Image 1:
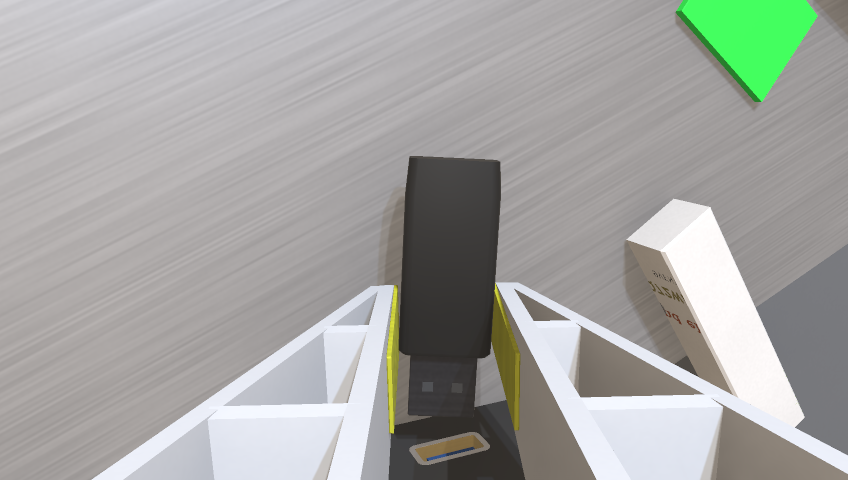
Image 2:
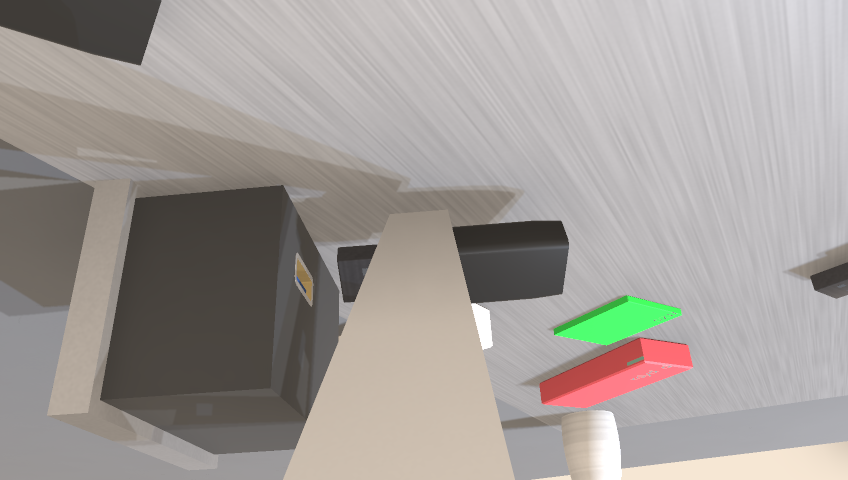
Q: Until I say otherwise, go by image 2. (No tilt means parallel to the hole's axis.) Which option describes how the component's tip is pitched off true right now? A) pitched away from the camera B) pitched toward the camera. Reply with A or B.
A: B
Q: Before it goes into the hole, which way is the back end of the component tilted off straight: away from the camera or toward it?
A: The back end is tilted 6° away from the camera.
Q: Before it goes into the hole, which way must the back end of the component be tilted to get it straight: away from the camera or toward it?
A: The back end must be tilted 6° toward the camera.
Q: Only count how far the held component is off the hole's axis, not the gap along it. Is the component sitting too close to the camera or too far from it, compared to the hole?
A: Too close
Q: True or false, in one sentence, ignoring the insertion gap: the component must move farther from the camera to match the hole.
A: True, it must move farther from the camera.
